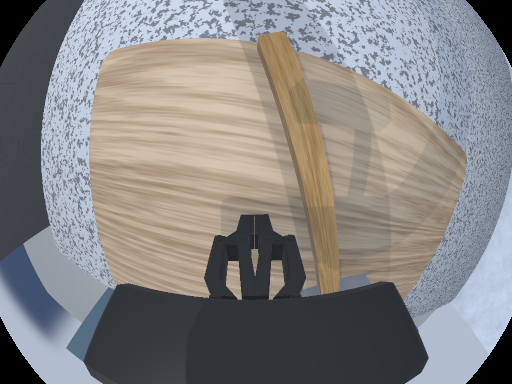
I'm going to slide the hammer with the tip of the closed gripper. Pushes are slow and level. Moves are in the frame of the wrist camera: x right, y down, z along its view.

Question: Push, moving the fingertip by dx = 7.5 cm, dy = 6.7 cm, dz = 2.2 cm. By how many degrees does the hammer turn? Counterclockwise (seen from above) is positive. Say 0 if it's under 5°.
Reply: -23

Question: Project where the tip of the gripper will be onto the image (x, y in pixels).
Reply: (326, 278)
